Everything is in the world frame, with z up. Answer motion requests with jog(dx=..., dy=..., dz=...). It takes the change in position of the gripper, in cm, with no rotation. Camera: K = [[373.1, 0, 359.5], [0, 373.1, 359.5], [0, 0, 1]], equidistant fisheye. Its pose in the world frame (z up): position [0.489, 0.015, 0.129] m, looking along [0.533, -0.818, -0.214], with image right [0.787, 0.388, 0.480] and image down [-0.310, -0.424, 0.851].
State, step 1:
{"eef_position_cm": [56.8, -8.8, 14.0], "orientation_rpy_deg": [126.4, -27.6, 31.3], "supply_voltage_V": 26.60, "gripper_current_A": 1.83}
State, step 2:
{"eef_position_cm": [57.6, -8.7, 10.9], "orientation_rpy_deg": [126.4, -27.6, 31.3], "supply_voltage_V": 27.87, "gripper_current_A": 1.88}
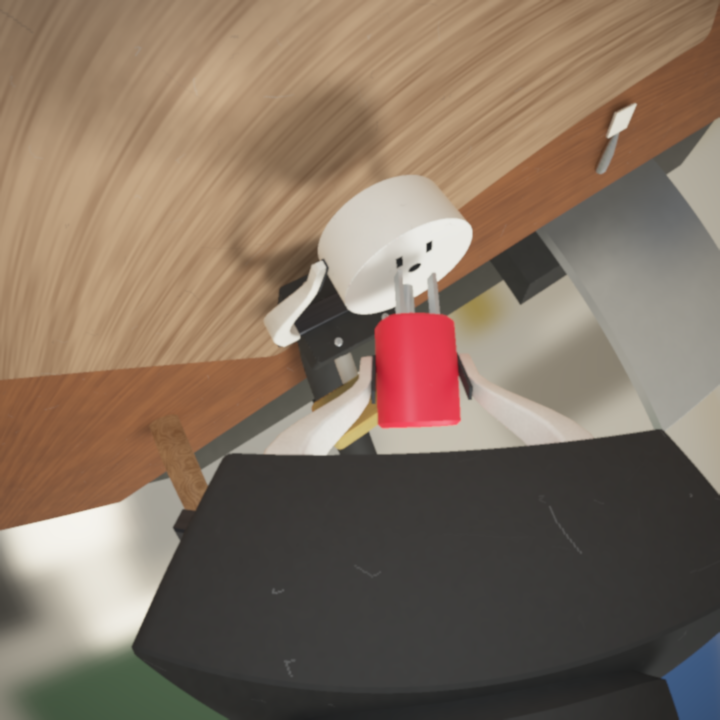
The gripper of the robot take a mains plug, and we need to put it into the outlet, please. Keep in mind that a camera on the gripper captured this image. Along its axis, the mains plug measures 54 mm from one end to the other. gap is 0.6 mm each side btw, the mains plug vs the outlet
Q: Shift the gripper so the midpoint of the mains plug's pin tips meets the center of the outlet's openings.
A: jog(dx=0.3, dy=0.5, dz=-0.5)
